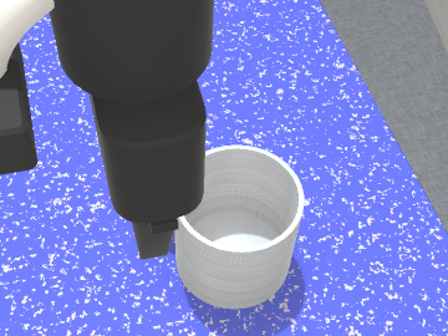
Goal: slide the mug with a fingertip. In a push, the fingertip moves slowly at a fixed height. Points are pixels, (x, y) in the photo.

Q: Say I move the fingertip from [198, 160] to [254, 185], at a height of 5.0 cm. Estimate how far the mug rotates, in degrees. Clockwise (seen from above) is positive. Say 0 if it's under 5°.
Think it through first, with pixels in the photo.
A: In the photo, it goes mostly right.
The center of mass is at [227, 231]. Projected to the push's height, it's at [228, 219].
The push's line passes above the center of mass.
Pushing right, above the center of mass, turns it clockwise.
Answer: 38
